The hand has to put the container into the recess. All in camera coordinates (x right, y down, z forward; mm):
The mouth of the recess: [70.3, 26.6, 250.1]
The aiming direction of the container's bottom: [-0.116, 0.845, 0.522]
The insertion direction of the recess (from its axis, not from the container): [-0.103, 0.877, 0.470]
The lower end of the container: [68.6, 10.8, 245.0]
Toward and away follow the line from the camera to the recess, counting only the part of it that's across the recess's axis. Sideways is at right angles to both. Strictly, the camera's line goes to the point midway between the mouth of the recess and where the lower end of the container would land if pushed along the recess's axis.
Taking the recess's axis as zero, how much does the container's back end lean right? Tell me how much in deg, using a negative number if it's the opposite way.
2
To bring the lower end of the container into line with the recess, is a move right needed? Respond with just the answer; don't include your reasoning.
yes
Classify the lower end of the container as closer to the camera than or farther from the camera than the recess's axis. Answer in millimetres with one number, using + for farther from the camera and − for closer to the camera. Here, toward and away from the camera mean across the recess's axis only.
2
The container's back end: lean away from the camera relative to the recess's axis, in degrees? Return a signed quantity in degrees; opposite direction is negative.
-3
